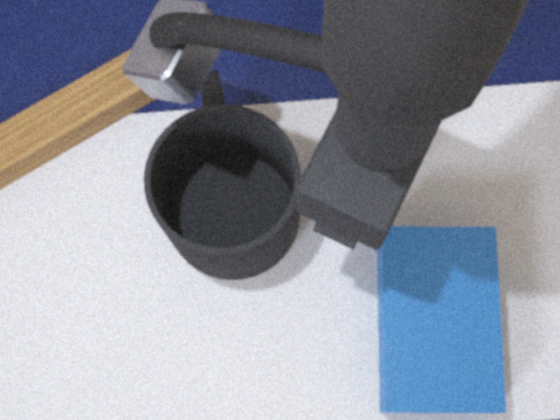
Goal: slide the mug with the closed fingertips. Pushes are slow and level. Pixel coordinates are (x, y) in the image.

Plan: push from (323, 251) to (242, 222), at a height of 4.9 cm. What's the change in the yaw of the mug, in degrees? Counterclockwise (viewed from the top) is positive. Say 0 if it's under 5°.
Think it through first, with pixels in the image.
In the image, it goes mostly left.
The center of mass is at (228, 192). Projected to the push's height, it's at (225, 183).
The push's line passes below the center of mass.
Pushing left, below the center of mass, turns it clockwise.
Answer: -8
